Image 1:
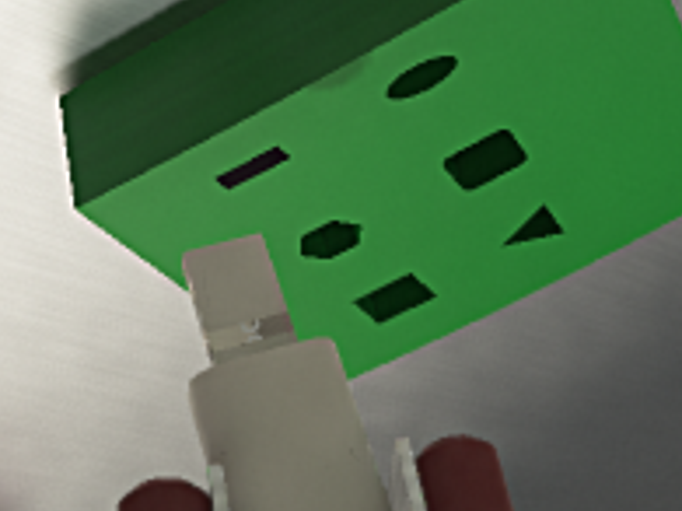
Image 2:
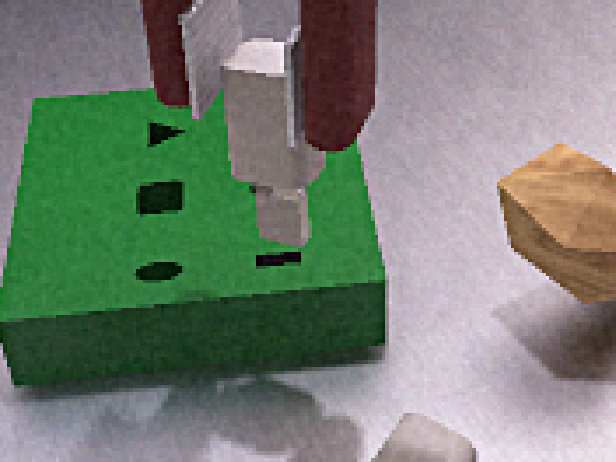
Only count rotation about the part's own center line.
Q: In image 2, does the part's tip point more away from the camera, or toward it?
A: away
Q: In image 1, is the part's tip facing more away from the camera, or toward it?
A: away
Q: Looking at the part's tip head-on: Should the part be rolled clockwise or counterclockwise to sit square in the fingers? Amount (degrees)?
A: 3° clockwise
